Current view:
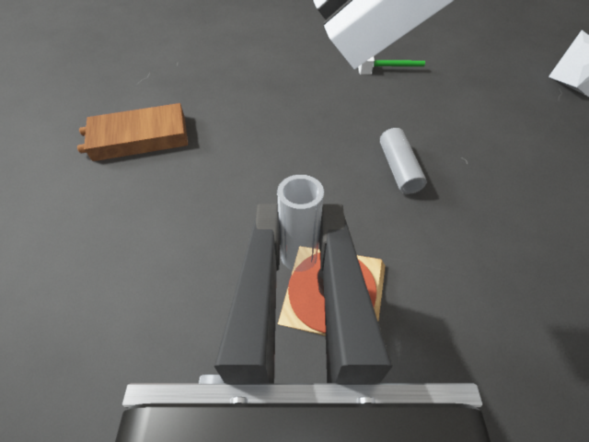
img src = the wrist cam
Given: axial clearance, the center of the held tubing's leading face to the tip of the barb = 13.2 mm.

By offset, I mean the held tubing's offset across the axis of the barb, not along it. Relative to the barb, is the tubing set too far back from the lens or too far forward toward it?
Too far back from the lens, 3 mm.

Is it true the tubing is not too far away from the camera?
No

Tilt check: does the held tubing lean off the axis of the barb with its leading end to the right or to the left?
Left

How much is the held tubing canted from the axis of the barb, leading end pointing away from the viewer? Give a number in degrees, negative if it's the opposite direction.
-3

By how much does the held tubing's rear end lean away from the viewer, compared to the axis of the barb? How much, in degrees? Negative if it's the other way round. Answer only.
+3
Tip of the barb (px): (329, 272)
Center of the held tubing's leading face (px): (299, 256)
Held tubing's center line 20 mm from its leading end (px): (299, 230)
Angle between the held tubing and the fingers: 90 degrees
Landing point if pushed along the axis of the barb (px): (301, 269)
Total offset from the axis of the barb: 13 mm
